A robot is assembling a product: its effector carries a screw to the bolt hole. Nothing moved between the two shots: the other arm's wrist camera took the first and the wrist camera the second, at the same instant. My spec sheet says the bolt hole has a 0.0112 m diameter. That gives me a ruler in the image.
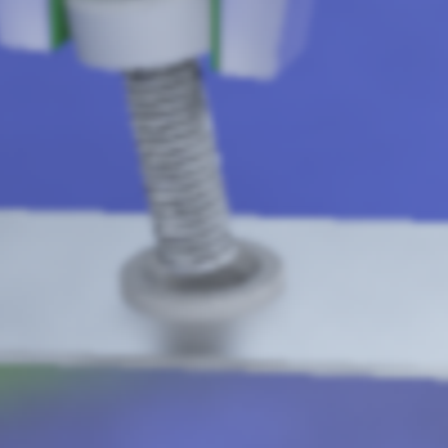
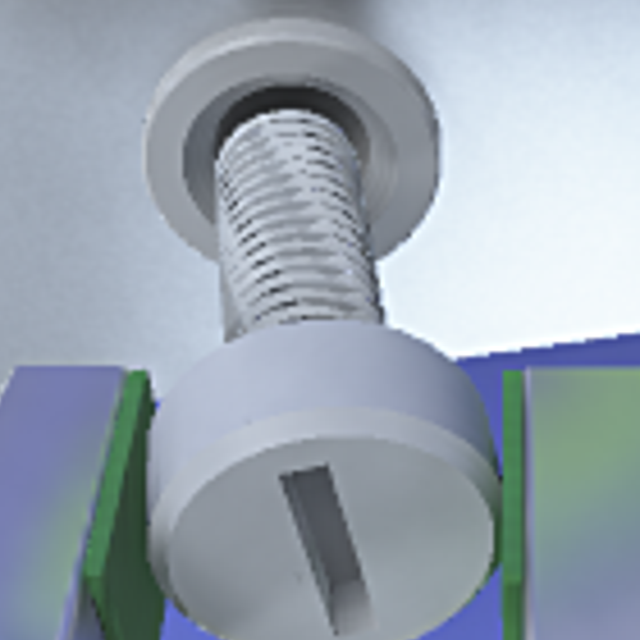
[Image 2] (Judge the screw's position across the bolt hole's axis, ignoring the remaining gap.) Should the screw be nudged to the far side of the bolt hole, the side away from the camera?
Yes

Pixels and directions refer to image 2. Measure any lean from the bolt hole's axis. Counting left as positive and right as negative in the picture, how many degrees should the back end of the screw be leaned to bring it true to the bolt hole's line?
7°

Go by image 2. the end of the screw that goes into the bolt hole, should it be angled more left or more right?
right
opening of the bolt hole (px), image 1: (201, 268)
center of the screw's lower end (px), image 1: (197, 257)
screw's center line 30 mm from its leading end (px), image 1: (152, 27)
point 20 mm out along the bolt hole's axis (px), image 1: (191, 117)
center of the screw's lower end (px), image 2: (286, 168)
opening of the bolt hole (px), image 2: (290, 167)
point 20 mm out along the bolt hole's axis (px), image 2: (272, 357)
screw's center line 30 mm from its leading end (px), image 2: (321, 475)
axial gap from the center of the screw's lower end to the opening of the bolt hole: 1.9 mm
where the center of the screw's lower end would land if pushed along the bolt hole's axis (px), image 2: (288, 152)
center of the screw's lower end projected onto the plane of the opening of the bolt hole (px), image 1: (198, 272)

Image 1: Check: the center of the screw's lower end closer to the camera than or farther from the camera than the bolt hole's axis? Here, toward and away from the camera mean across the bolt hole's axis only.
closer
